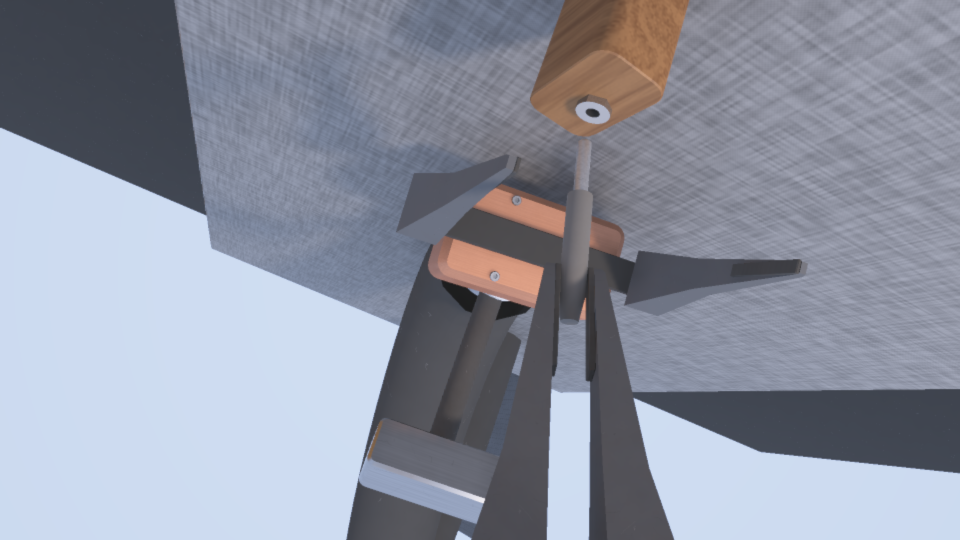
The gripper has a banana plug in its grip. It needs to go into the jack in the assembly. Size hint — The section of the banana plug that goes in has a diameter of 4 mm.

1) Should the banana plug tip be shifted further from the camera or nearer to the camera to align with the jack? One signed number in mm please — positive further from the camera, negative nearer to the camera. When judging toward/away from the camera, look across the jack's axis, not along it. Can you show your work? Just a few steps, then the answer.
Leading end at (584, 141), jack at (592, 112)
Gap along the axis ≈ 9.5 mm
Pushed straight in, it lands at (593, 114)
Its miss has a component of 1.2 px further from the camera
Scale that way ≈ 2.04 px/mm
Offset = 1.2 / 2.04 = 0.6 mm
Answer: -0.6
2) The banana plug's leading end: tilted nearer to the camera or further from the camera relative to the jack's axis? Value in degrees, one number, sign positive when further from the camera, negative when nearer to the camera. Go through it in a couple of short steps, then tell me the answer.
If it were straight, the banana plug would be seen about 58° from end-on
It's seen about 54° from end-on
Its back end leans 58 - 54 = 4° nearer to the camera, so its leading end points further from the camera
Answer: +4
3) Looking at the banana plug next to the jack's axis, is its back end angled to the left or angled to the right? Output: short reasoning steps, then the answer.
Leading end at (584, 141)
50 mm back along its center line: (570, 305)
If it were straight, that would be at (534, 301)
The difference has a component of 35.6 px to the right
At about 3.92 px/mm, that's 35.6 / 3.92 = 9.1 mm
Its back end leans asin(9.1 / 50) = 10° that way, so its leading end points to the left
Answer: Right
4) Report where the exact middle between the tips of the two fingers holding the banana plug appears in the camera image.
(573, 271)
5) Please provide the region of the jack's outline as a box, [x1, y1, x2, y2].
[585, 108, 599, 117]
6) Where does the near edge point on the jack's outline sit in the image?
(594, 108)
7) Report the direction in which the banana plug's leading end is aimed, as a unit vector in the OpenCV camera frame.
[0.14, -0.91, 0.39]
